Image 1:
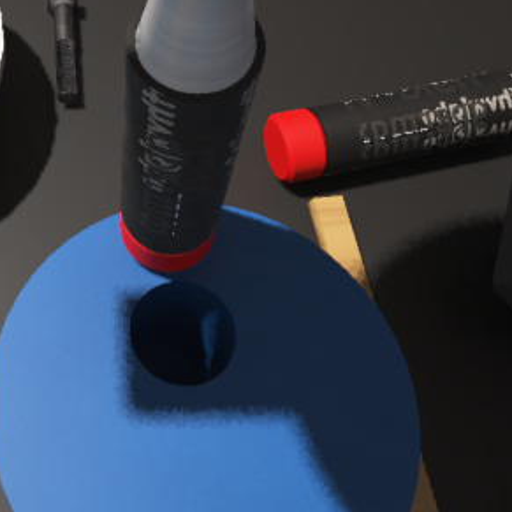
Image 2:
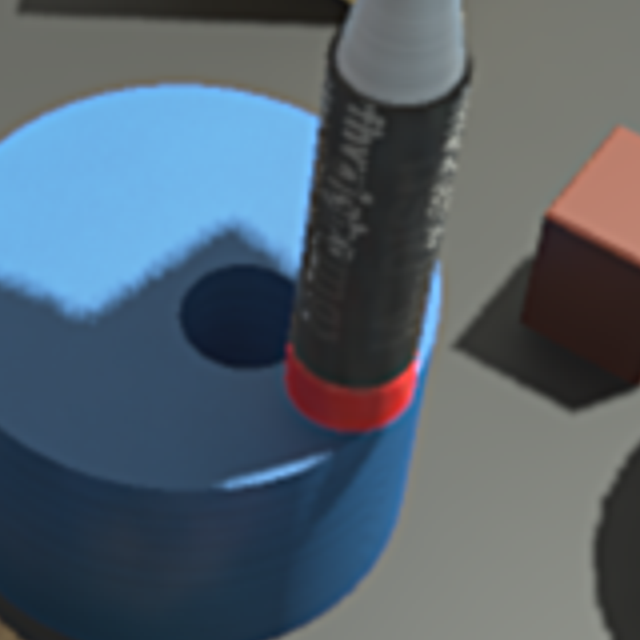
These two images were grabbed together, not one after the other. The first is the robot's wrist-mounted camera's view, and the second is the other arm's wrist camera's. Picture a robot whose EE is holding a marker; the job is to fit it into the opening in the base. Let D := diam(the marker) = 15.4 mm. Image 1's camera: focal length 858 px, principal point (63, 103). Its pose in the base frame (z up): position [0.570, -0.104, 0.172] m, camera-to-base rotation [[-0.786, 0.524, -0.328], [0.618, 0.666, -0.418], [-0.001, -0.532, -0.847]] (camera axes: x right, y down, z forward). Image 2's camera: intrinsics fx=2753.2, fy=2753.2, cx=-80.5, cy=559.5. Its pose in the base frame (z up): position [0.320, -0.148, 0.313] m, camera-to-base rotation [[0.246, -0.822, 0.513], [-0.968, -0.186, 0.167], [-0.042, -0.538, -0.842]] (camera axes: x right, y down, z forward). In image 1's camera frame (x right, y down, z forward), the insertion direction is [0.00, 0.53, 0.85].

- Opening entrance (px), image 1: (182, 332)
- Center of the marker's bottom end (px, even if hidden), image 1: (166, 229)
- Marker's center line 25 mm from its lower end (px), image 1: (176, 161)
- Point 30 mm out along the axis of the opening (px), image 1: (210, 259)
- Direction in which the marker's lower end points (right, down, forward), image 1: [0.05, 0.50, 0.86]
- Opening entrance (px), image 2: (245, 316)
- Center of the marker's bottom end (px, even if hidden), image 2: (347, 386)
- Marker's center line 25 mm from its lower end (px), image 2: (370, 247)
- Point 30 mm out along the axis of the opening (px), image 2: (260, 156)
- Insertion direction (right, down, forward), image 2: [0.04, 0.54, 0.84]
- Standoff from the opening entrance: 1.6 mm
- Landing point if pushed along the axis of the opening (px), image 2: (346, 394)
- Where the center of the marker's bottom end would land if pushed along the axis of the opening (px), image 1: (165, 233)
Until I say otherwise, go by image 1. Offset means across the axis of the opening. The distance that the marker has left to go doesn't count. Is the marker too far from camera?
Yes
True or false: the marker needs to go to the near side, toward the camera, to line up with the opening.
True
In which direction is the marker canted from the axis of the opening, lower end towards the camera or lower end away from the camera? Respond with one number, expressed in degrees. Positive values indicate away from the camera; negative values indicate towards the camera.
3
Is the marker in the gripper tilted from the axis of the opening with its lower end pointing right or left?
Right
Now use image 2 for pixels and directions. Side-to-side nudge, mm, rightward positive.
-13.3 mm
